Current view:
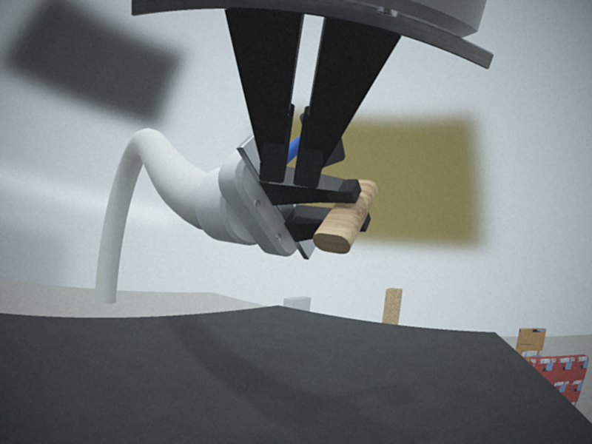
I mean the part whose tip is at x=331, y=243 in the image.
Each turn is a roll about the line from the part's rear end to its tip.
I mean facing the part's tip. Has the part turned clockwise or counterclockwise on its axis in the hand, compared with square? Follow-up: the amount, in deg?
Clockwise, 7 deg
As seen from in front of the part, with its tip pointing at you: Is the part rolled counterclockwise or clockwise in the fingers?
Clockwise
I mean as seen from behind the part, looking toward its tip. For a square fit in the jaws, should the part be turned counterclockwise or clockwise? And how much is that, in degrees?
Clockwise, 7 deg
